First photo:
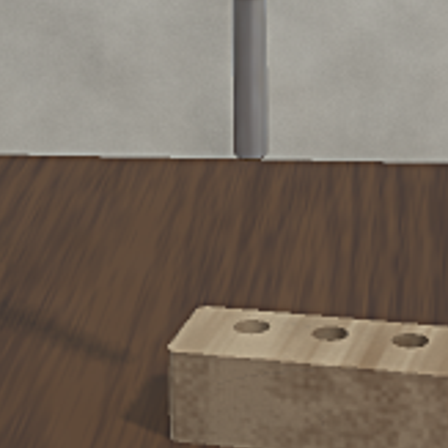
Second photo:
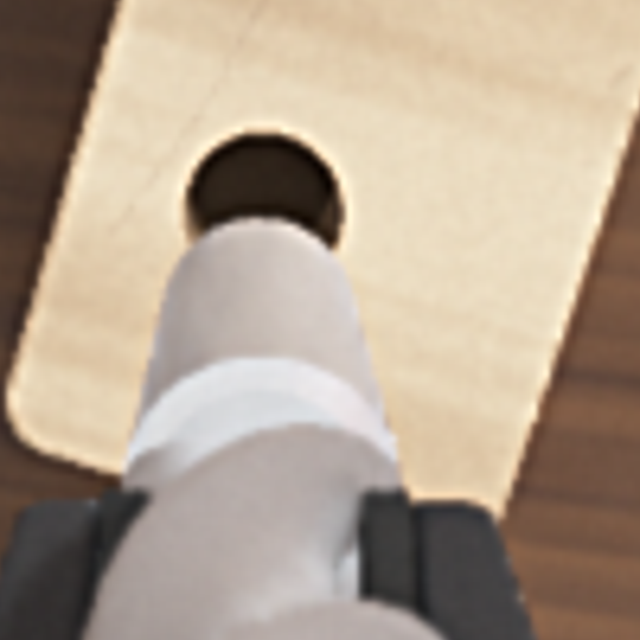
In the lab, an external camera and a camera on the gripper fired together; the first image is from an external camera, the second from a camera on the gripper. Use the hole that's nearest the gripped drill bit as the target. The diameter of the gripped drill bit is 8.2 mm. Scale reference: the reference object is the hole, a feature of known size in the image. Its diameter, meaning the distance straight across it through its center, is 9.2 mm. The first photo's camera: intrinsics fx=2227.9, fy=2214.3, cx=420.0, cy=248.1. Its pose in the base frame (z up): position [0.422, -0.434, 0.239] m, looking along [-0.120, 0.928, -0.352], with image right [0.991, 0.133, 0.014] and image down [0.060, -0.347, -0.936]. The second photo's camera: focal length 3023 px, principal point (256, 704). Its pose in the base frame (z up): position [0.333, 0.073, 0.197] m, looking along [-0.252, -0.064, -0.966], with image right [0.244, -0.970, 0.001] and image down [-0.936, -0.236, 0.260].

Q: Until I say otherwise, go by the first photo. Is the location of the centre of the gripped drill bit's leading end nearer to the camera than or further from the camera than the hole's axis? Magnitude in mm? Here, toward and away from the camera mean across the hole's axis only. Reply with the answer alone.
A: 0.4 mm further
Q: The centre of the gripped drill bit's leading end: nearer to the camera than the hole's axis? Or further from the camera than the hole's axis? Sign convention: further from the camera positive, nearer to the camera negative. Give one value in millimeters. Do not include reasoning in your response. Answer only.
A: 0.4
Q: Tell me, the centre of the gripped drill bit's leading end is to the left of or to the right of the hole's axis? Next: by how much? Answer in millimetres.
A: 0.3 mm right
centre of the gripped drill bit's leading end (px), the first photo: (250, 156)
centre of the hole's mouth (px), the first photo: (251, 326)
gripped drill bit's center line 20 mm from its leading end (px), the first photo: (250, 77)
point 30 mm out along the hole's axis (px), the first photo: (250, 214)
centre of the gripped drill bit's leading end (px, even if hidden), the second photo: (258, 315)
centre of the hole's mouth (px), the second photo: (263, 213)
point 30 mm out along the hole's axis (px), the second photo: (265, 279)
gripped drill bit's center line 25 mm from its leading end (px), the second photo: (260, 409)
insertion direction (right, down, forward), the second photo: [0.00, -0.26, 0.97]
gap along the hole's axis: 44.8 mm
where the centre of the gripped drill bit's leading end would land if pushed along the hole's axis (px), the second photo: (257, 207)
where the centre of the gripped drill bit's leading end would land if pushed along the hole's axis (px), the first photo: (252, 326)
